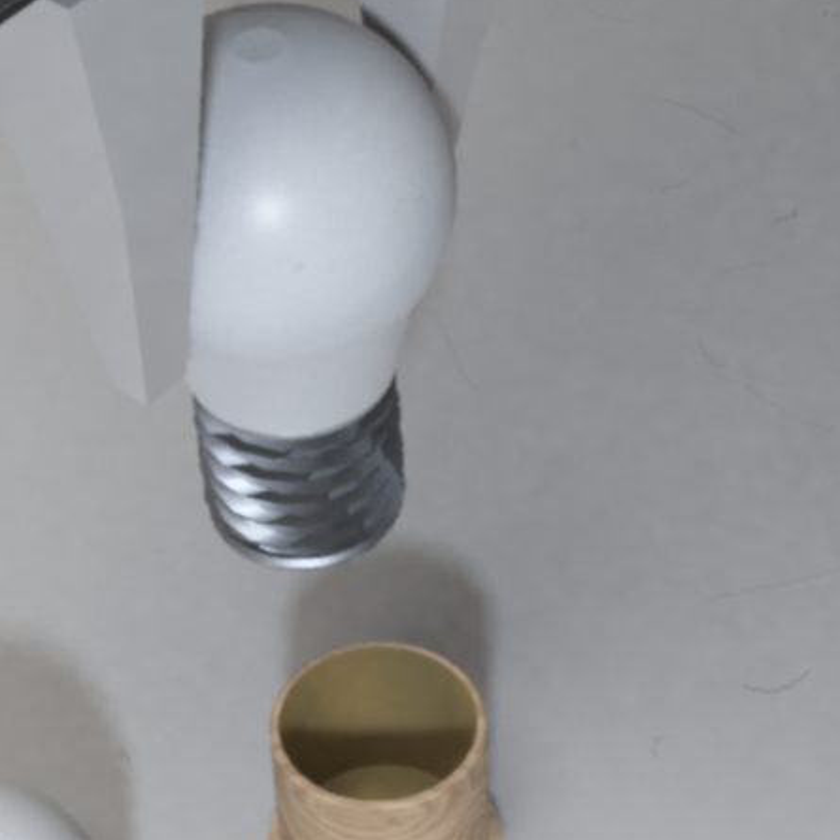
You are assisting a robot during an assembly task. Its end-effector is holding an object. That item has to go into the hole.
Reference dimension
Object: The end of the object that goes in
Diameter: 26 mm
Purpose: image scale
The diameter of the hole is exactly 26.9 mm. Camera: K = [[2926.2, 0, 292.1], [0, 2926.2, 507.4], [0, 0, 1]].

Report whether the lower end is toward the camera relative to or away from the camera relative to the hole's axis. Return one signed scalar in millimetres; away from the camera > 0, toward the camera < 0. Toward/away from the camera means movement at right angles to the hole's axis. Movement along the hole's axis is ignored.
+9
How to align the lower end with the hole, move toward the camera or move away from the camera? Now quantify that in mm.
toward, 9 mm
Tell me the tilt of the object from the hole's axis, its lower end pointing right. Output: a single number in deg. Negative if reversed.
+1.0
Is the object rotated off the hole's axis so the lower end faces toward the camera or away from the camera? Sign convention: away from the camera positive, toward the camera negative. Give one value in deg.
+1.3
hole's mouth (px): x=377, y=722
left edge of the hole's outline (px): x=278, y=728
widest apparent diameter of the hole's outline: 200 px
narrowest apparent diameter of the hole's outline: 154 px
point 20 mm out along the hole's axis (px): x=372, y=623
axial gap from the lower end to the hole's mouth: 34 mm
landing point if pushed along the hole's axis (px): x=319, y=676
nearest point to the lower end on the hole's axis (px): x=368, y=547
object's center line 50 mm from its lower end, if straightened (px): x=283, y=202
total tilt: 1.7°
